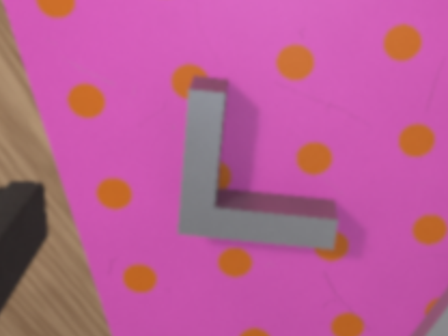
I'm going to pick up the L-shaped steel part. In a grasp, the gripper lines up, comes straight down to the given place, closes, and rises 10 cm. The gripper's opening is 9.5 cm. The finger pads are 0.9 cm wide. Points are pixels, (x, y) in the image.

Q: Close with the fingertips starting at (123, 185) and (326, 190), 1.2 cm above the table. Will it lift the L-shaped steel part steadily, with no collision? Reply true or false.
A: true
